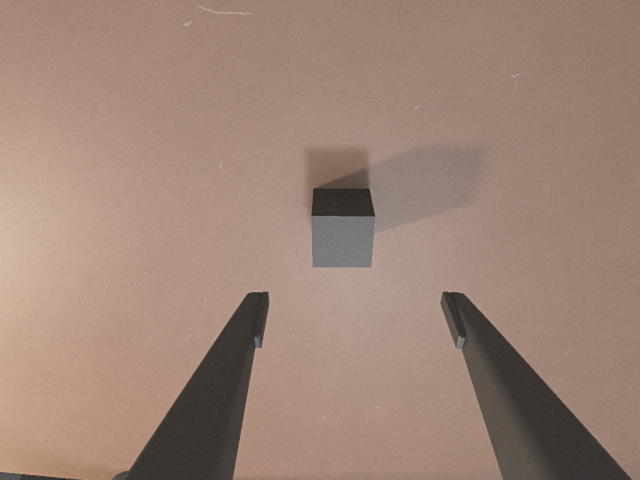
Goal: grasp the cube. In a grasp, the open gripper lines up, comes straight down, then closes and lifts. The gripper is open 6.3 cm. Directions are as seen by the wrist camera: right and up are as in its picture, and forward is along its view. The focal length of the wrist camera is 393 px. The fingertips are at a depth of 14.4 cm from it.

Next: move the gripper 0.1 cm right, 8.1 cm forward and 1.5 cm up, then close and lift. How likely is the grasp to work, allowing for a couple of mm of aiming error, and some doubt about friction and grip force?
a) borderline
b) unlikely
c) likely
b

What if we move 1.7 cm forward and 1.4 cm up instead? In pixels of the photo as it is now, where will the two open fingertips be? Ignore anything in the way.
(274, 258) and (428, 258)

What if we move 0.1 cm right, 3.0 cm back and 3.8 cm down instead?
(259, 441) and (476, 443)
